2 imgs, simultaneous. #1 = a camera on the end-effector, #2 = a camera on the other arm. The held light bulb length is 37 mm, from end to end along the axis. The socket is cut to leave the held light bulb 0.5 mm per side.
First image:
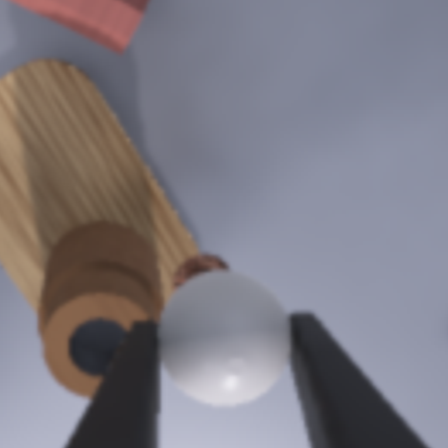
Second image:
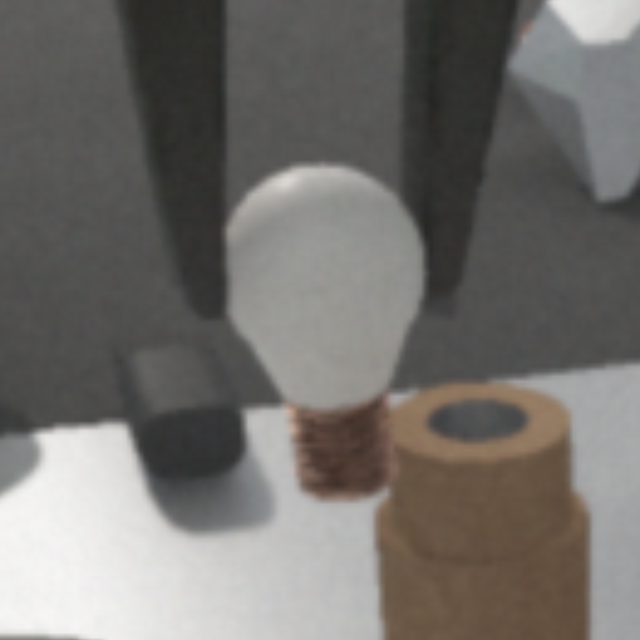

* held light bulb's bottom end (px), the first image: (202, 282)
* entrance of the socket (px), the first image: (100, 348)
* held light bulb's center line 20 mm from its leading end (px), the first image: (219, 323)
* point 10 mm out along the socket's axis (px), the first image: (100, 370)
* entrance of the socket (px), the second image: (477, 420)
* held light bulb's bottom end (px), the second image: (347, 480)
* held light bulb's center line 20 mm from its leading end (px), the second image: (327, 318)
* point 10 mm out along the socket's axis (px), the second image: (474, 345)
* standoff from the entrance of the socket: 1.6 mm
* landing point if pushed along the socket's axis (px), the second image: (348, 493)
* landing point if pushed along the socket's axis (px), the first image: (201, 278)

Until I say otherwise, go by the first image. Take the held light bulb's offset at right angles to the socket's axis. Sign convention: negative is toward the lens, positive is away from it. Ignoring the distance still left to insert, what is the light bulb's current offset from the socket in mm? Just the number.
-12.6

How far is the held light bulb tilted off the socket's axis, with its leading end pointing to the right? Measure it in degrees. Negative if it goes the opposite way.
-3

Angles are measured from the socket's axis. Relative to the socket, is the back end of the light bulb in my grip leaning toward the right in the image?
Yes
